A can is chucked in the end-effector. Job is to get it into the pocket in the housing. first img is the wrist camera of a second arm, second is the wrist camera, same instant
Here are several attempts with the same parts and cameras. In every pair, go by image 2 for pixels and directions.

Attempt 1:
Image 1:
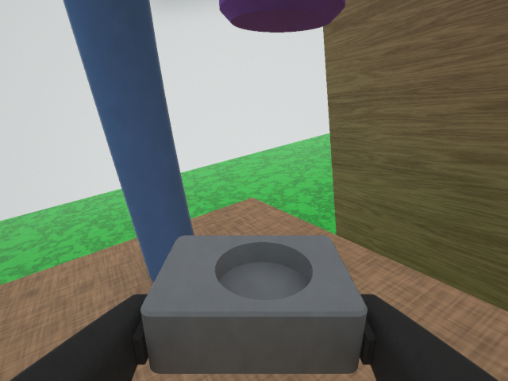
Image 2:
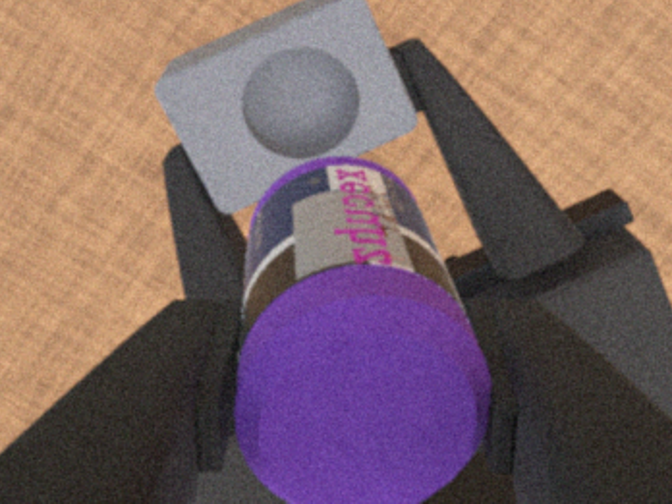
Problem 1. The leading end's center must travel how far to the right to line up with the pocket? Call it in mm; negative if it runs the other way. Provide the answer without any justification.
-3
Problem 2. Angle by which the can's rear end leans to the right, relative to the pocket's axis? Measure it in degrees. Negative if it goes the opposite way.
0
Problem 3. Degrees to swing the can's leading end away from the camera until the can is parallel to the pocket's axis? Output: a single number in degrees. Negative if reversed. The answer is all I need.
0
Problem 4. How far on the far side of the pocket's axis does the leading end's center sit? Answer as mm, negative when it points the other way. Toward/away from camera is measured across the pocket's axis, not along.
0
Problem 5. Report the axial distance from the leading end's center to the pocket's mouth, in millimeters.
53 mm

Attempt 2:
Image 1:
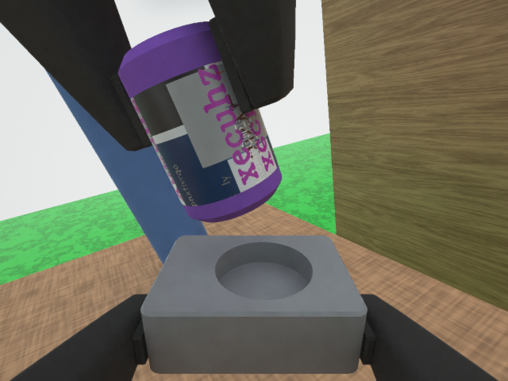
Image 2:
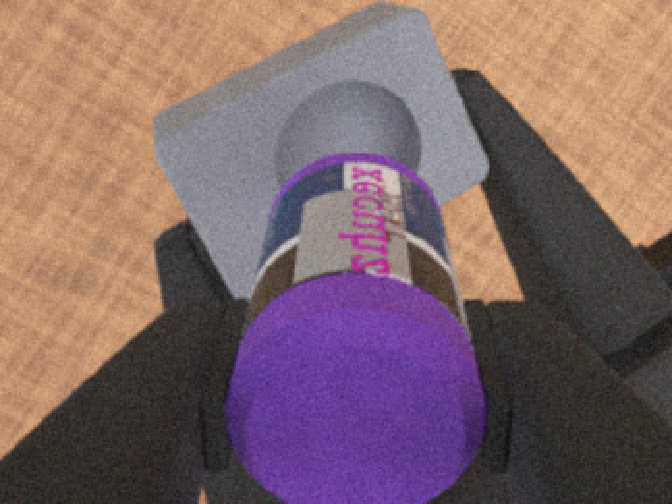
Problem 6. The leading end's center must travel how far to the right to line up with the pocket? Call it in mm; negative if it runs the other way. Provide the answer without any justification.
5
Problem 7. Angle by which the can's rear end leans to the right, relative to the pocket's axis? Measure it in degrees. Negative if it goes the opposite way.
-18
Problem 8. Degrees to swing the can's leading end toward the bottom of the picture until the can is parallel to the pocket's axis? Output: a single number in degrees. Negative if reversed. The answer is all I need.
9
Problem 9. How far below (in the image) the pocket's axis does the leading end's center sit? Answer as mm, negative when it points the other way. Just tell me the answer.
3
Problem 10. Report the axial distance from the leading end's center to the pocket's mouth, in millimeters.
18 mm
